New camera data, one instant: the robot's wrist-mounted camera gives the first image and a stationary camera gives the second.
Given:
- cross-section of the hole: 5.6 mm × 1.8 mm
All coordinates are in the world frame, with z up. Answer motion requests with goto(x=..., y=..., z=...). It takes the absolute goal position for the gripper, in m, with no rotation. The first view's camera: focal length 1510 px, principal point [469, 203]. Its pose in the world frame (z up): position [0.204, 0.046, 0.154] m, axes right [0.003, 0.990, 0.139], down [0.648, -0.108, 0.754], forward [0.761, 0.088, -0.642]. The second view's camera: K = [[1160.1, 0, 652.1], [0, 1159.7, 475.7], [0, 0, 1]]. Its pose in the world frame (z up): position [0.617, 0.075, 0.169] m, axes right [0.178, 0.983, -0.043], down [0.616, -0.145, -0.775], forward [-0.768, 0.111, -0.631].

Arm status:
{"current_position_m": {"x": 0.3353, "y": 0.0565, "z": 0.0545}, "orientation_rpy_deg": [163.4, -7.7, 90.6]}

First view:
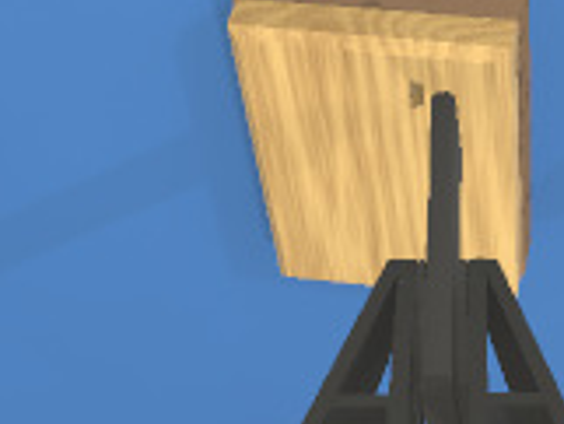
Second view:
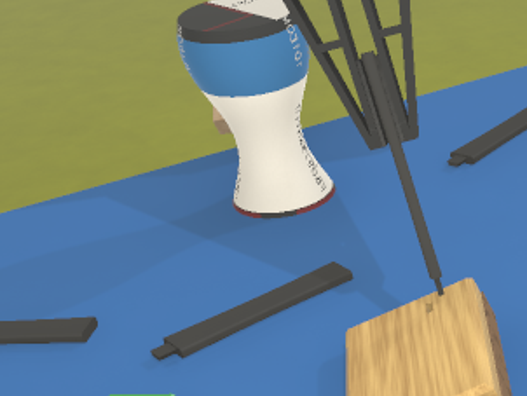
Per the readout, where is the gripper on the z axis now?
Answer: 0.0545 m

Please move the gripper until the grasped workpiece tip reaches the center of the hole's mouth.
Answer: goto(x=0.3358, y=0.0529, z=0.0512)

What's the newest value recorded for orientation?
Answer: [163.4, -7.7, 90.6]
